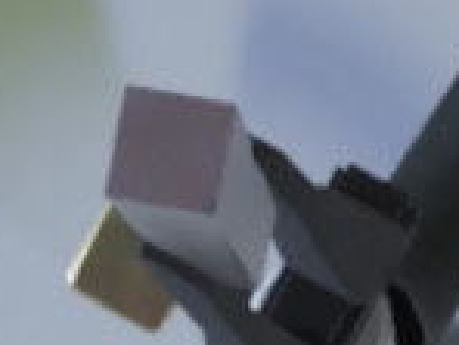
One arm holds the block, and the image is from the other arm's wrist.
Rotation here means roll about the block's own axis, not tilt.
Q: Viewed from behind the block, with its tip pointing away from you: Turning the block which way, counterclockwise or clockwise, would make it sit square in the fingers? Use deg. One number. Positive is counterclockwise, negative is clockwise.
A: +19
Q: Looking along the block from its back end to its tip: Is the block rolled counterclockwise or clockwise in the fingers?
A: clockwise
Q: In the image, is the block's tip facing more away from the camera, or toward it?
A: toward
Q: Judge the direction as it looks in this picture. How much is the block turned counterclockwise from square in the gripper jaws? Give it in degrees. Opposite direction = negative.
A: +19
